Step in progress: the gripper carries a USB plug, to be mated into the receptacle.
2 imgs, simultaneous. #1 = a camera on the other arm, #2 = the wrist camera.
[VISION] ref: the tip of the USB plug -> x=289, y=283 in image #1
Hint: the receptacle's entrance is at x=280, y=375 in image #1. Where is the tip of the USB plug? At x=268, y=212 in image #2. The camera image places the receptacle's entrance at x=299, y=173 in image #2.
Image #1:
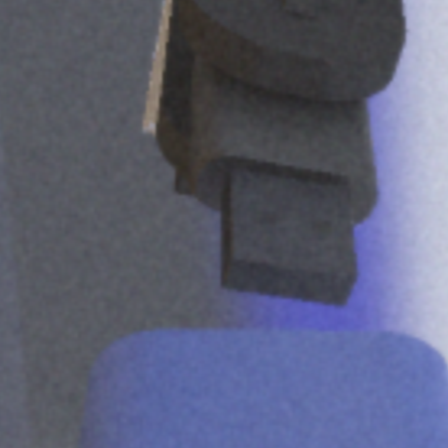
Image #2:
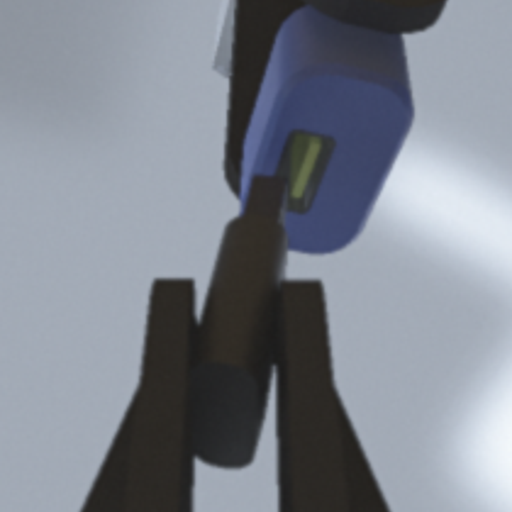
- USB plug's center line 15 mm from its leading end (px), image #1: x=284, y=173
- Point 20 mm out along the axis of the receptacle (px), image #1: x=279, y=240
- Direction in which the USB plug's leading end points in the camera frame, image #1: [0.03, 0.81, -0.58]
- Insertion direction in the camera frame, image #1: [0.01, 0.74, -0.68]
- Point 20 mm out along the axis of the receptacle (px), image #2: x=299, y=278
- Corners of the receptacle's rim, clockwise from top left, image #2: x=293, y=132, x=332, y=140, x=304, y=211, x=268, y=203
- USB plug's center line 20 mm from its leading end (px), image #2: x=244, y=319
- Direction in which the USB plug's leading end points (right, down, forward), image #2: [0.18, -0.68, 0.72]
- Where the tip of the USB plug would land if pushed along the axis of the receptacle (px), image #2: x=270, y=172
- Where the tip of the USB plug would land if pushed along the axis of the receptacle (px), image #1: x=291, y=343
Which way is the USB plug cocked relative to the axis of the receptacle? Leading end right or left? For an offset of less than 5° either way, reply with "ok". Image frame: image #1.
ok
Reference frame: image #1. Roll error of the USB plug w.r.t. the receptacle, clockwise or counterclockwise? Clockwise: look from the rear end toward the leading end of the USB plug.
Counterclockwise
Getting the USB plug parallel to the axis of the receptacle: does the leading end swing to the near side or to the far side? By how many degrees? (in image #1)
Near side, 7°
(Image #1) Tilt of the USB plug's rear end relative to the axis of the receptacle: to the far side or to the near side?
Near side
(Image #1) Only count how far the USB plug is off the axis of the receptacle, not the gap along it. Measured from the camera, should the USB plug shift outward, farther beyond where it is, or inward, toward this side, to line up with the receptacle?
Outward
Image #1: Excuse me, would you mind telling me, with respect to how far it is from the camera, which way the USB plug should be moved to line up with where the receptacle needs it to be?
Farther from the camera
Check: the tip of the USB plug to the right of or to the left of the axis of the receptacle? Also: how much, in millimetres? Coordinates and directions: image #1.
Right, 1.0 mm
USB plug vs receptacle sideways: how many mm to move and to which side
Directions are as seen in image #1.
1.0 mm, left
